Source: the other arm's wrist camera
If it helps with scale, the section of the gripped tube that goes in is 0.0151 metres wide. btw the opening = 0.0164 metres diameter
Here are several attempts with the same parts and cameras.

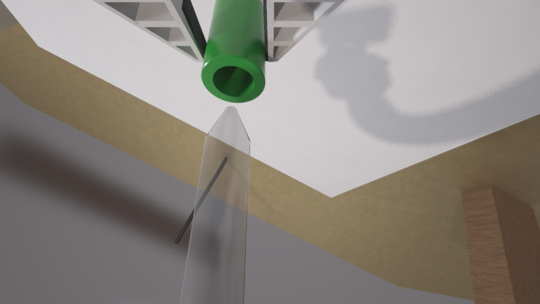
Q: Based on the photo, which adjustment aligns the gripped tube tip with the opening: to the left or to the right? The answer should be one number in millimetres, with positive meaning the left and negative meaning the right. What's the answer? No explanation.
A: 0

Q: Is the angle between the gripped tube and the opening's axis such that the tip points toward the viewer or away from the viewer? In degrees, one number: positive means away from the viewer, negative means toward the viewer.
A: 0

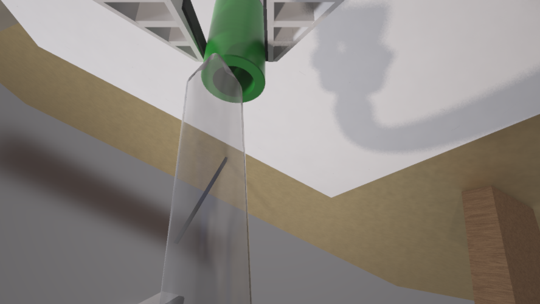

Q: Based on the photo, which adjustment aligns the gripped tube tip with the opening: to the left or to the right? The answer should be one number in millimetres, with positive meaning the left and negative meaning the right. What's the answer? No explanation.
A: -7

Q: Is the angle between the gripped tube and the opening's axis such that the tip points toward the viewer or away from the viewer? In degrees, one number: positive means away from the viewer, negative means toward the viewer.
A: 2

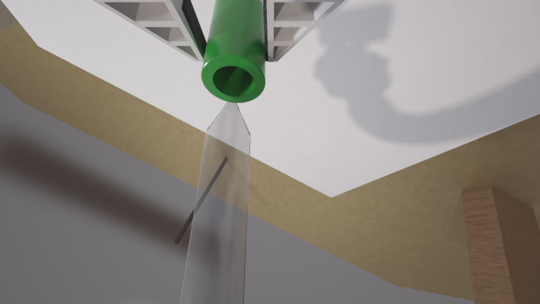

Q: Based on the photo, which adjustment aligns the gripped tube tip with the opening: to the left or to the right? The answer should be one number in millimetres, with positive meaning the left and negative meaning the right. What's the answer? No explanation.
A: 0

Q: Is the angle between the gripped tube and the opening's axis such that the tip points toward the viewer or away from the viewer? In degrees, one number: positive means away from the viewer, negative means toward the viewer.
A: 0
